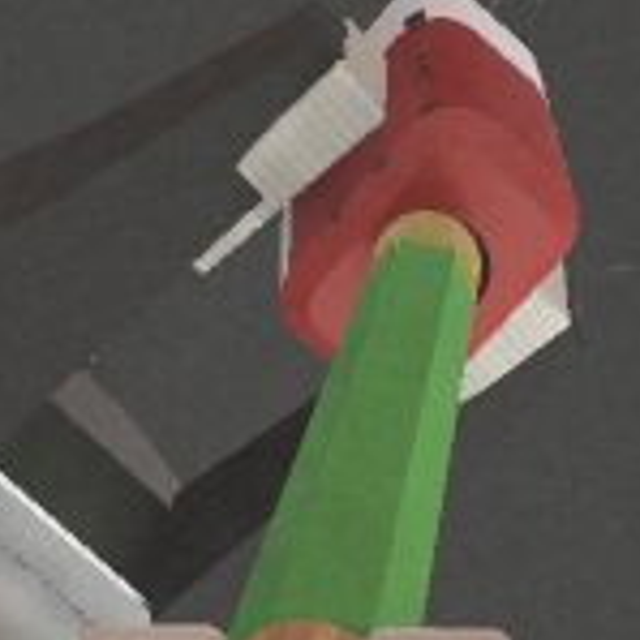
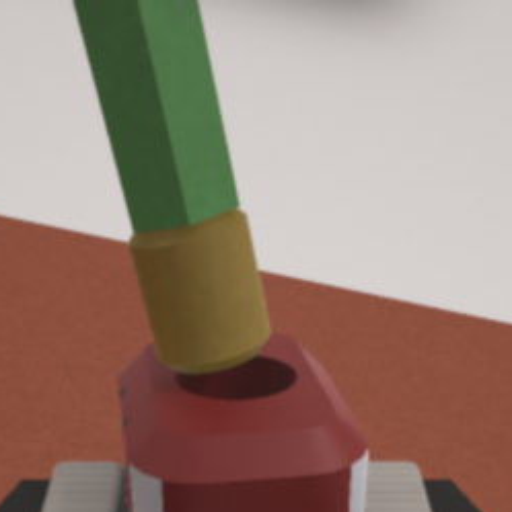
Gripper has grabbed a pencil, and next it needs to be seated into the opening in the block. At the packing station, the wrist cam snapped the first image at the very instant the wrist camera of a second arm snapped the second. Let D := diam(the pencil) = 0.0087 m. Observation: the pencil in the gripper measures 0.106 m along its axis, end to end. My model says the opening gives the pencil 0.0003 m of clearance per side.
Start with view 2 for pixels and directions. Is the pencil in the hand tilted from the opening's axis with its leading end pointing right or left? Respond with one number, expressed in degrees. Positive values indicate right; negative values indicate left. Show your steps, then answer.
Leading end at (216, 356)
20 mm back along its center line: (150, 69)
If it were straight, that would be at (210, 62)
The difference has a component of 60.7 px left
At about 15.32 px/mm, that's 60.7 / 15.32 = 4.0 mm
Its rear end leans asin(4.0 / 20) = 12° that way, so its leading end points right
Answer: 12
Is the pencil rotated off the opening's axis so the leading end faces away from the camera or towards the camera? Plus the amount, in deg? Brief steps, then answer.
If it were straight, the pencil would be seen about 69° from end-on
It's seen about 72° from end-on
Its rear end leans 72 - 69 = 3° away from the camera, so its leading end points towards the camera
Answer: Towards, 3 degrees
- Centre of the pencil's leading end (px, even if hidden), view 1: (427, 262)
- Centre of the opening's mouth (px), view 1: (435, 270)
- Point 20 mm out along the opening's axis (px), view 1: (448, 376)
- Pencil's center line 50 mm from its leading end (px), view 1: (376, 448)
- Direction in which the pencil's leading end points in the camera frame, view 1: [0.07, -0.45, 0.89]
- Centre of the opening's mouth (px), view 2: (236, 376)
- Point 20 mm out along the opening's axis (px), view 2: (232, 88)
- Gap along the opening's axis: 1.5 mm
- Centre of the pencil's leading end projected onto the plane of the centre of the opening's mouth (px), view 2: (217, 374)
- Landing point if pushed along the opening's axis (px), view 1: (426, 255)
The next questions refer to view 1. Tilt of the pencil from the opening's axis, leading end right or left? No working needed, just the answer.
Right
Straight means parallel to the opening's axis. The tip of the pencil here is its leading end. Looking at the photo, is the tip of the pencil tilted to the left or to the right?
To the right.
